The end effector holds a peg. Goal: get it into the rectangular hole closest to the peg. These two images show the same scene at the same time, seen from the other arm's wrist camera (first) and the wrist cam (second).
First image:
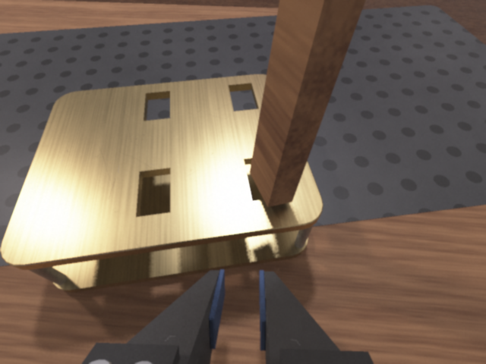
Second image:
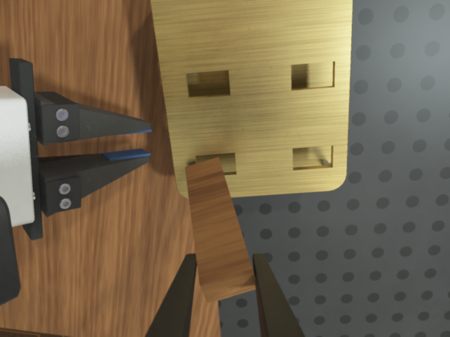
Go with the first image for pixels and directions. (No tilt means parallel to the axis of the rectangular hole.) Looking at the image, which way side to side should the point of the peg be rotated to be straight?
Right

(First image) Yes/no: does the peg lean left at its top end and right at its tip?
no

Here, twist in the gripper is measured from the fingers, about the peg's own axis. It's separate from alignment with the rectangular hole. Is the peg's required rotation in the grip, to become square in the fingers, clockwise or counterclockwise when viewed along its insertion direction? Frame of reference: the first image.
Clockwise

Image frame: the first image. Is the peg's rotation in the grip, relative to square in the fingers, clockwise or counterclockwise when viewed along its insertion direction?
Counterclockwise

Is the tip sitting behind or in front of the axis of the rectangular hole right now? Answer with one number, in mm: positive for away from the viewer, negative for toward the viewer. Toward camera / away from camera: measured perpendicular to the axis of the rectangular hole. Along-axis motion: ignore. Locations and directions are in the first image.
-6

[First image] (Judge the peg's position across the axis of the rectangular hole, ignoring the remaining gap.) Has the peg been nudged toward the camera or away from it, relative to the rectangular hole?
Toward it

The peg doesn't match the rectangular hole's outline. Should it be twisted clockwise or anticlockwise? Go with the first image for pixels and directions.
clockwise

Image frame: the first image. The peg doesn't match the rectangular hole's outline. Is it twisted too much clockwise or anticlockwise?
anticlockwise

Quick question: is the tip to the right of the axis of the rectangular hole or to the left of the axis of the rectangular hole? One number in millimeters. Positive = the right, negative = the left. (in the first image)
3

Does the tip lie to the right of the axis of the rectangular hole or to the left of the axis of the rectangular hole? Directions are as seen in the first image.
Right

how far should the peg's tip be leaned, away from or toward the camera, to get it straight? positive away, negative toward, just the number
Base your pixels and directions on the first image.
+11°

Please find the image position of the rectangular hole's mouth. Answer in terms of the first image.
[262, 176]

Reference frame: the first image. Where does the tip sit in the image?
[269, 186]

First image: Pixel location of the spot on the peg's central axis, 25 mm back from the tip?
[282, 138]

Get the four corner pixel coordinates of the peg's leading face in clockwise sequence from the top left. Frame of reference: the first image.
[249, 172], [271, 168], [292, 201], [267, 207]

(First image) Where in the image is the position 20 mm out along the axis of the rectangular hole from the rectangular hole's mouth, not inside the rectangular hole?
[265, 145]

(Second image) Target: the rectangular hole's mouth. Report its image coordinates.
[216, 165]

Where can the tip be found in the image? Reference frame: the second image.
[204, 169]

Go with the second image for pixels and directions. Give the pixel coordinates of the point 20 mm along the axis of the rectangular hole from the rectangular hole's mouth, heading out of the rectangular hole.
[214, 178]

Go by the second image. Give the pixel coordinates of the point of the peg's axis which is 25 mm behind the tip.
[209, 192]

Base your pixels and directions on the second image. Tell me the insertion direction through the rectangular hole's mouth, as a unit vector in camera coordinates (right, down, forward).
[0.01, -0.36, 0.93]

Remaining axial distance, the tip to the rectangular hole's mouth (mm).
2 mm

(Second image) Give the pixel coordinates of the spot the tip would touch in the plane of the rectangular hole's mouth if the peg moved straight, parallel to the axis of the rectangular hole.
[204, 168]

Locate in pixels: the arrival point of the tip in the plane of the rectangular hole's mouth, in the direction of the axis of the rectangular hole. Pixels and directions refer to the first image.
[269, 189]
